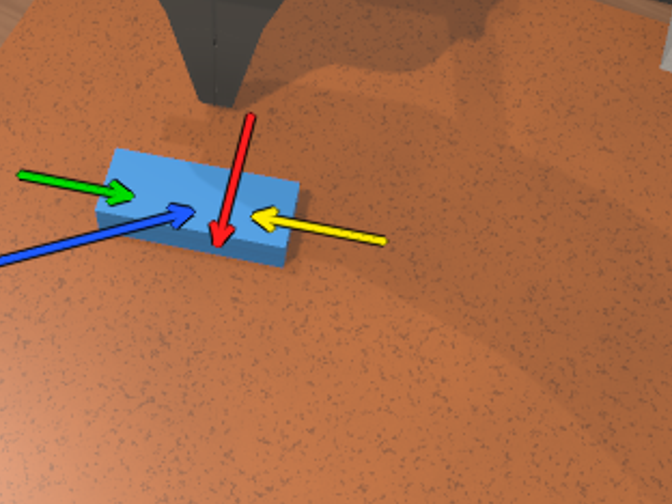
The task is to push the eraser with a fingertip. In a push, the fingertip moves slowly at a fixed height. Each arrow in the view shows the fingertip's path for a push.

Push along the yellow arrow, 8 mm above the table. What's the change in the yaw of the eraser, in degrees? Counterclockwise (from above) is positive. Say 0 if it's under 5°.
0
